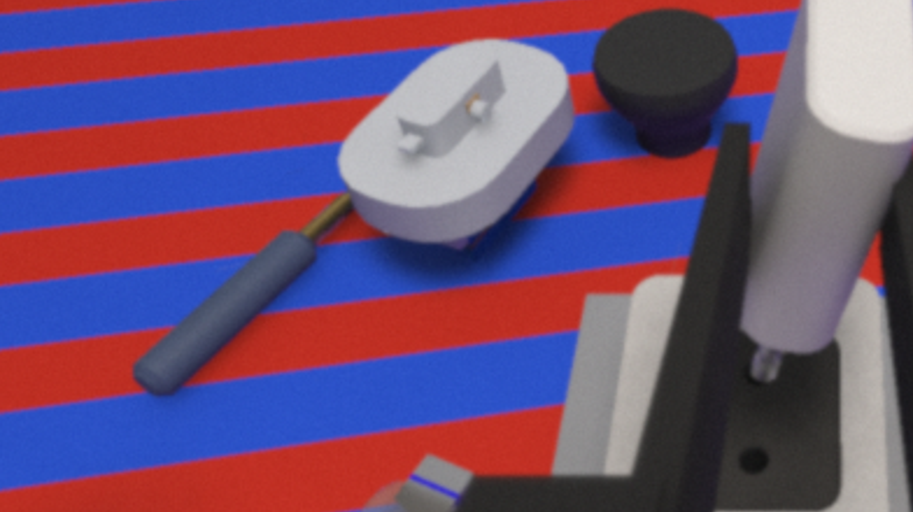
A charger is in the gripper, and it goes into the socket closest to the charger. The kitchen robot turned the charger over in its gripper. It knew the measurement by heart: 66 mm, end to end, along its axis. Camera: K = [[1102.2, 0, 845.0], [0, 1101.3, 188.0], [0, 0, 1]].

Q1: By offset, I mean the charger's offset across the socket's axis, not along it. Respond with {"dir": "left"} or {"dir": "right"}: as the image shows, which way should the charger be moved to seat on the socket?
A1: {"dir": "left"}
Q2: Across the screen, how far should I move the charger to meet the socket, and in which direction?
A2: 2 mm to the left
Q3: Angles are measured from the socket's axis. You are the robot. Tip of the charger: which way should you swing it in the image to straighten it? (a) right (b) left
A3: a
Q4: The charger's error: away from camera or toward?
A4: Away from the camera.
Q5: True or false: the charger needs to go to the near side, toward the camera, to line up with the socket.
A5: True
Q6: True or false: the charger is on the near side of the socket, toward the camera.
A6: False
